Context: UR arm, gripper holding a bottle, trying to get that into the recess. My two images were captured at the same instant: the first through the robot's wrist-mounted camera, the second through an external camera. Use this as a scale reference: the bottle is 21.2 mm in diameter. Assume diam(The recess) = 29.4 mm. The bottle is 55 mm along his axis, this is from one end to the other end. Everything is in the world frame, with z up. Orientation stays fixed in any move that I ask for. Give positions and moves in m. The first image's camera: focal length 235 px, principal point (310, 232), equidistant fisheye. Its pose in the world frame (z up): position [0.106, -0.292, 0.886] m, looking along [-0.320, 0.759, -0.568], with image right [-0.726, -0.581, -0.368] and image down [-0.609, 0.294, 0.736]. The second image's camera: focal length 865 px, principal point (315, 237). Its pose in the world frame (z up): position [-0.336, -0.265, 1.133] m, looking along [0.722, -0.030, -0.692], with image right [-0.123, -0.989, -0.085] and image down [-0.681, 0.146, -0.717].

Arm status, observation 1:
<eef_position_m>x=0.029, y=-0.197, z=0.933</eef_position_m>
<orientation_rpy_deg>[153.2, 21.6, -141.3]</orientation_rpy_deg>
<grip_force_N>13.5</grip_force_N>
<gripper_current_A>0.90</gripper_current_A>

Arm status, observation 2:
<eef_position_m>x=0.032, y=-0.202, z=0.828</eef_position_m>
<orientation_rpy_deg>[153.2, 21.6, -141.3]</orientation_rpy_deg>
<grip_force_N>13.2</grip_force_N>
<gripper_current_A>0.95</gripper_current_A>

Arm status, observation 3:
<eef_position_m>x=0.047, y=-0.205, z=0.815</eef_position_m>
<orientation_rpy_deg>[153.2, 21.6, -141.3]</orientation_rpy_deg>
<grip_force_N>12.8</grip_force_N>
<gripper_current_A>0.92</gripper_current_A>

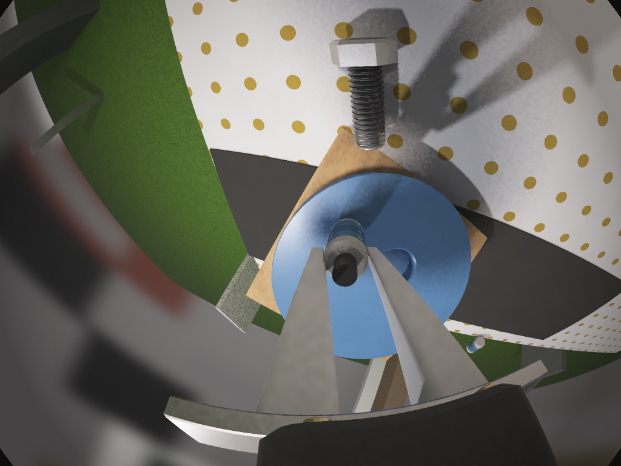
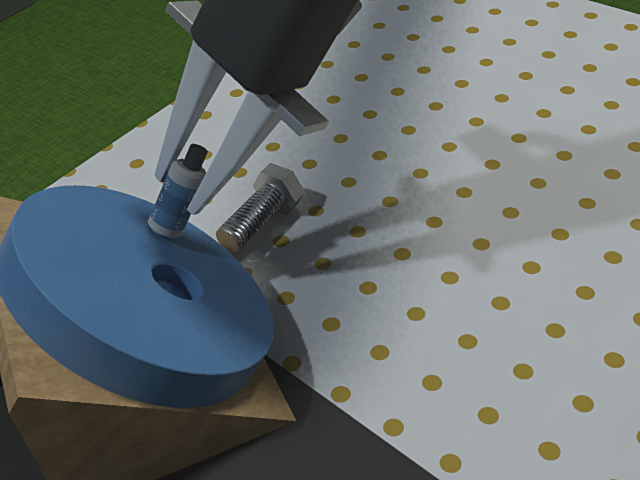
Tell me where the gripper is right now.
x=0.047, y=-0.205, z=0.815
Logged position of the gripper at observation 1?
x=0.029, y=-0.197, z=0.933
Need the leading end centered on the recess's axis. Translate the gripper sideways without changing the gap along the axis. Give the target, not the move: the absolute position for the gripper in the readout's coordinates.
x=0.004, y=-0.214, z=0.818
